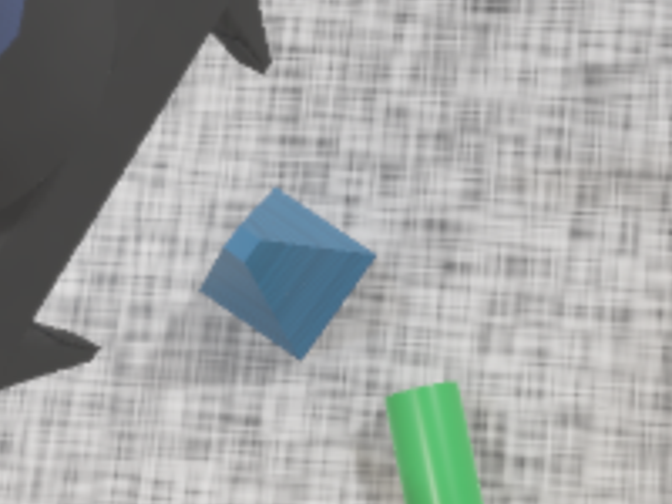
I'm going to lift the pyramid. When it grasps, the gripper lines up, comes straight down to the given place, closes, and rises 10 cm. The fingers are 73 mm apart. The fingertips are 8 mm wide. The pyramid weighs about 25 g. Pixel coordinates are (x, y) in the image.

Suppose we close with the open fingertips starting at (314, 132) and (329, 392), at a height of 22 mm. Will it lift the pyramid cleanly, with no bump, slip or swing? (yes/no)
no
